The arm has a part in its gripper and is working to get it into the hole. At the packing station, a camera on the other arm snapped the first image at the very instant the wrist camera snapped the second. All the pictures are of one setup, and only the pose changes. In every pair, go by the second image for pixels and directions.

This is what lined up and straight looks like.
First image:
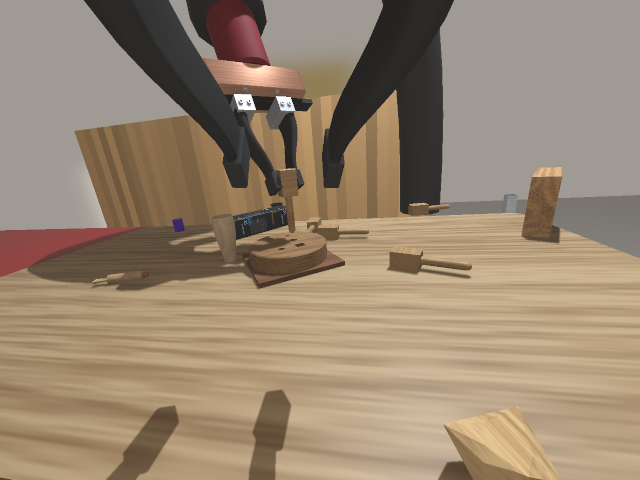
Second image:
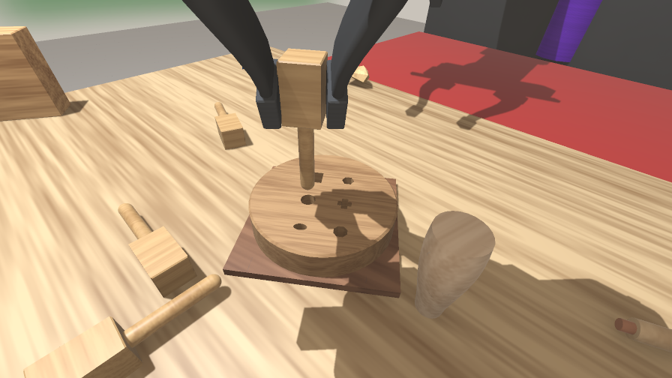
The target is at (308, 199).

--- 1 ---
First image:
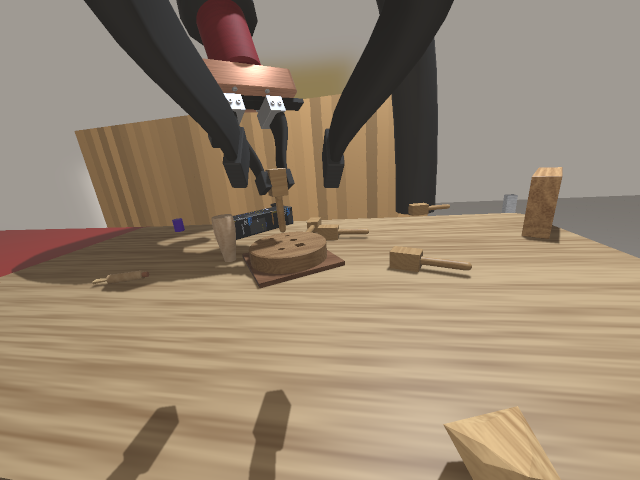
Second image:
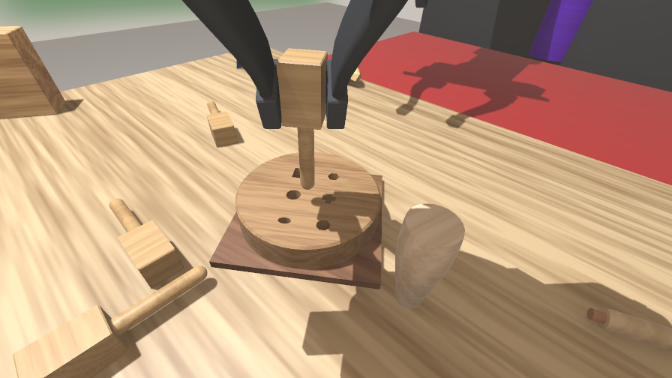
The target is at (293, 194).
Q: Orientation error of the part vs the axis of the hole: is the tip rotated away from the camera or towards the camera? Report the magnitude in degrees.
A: 0°

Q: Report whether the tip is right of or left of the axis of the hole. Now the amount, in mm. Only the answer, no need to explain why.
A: Right, 7.7 mm
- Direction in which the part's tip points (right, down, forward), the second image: [-0.04, 0.76, 0.65]

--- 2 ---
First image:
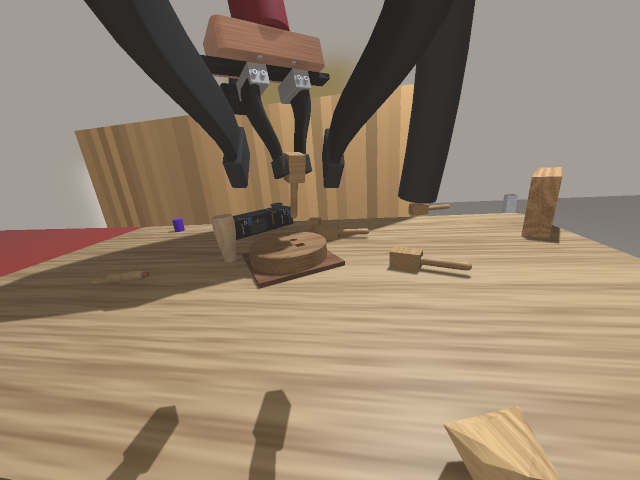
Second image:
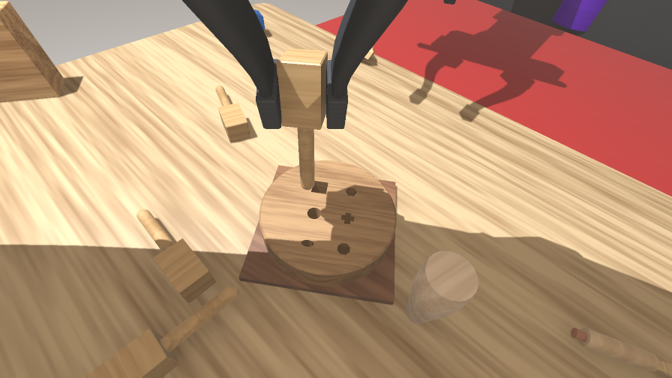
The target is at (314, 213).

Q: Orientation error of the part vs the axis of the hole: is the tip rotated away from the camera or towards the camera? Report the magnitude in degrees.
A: Towards, 11°

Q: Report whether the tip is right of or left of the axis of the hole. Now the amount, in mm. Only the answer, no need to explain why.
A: Left, 3.4 mm
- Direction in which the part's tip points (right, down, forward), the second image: [-0.04, 0.76, 0.65]

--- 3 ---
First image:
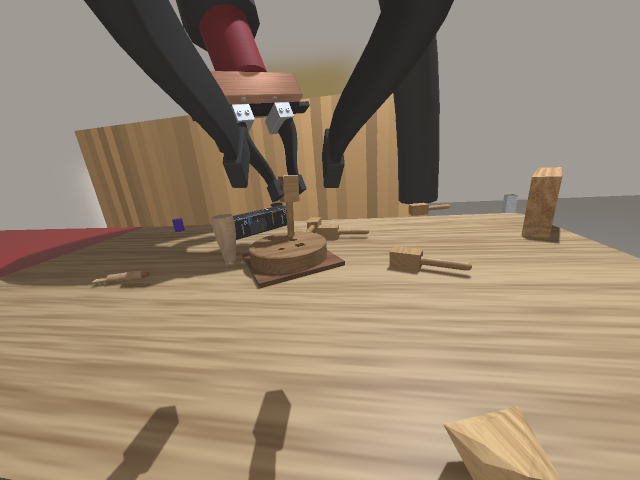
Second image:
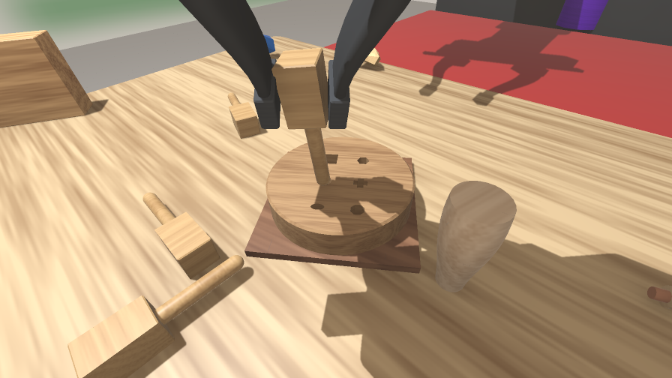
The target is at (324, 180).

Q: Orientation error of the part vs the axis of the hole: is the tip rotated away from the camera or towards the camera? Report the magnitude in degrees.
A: Away, 2°
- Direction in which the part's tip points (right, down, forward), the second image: [0.12, 0.71, 0.70]

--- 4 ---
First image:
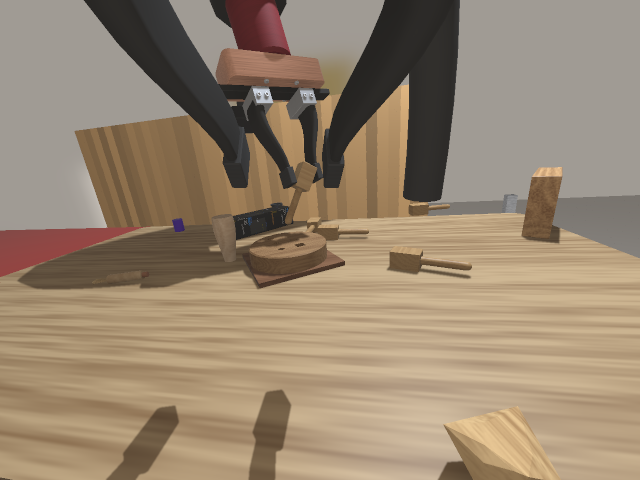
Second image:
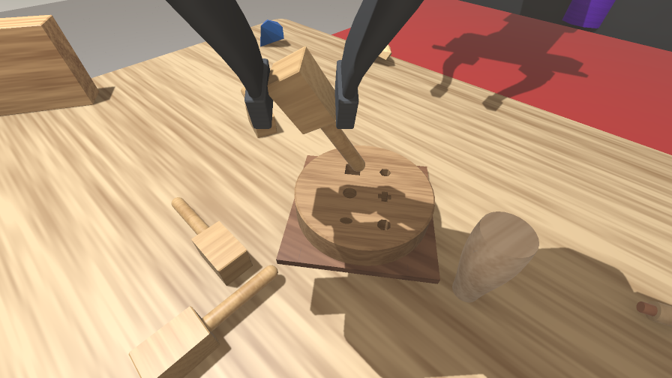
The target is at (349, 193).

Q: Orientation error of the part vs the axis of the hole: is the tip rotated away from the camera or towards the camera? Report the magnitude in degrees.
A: Away, 8°

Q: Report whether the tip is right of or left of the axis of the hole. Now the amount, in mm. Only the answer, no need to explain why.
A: Right, 5.1 mm
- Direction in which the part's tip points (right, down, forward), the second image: [0.50, 0.54, 0.68]

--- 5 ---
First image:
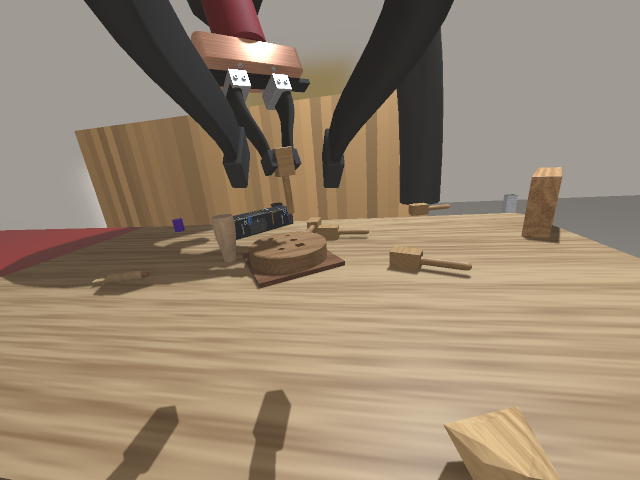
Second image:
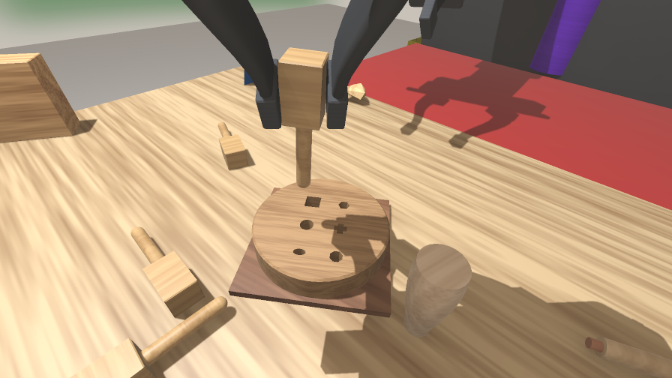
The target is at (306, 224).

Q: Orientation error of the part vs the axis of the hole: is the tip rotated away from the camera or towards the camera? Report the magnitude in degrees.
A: Away, 2°

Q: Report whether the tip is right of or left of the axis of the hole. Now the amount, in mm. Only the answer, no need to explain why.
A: Left, 0.9 mm
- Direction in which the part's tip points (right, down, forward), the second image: [-0.08, 0.74, 0.67]
